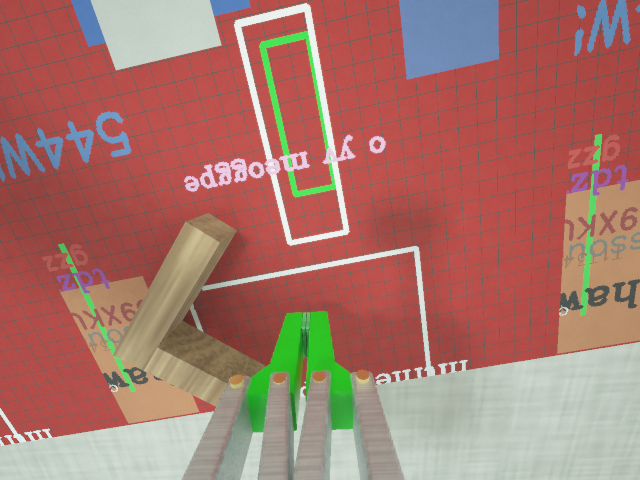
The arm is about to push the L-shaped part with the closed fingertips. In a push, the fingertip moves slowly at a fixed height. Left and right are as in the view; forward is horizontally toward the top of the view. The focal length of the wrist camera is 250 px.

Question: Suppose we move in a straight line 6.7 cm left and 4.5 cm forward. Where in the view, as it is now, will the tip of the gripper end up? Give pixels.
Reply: (170, 245)

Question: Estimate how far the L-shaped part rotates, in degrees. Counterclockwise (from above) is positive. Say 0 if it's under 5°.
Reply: 27
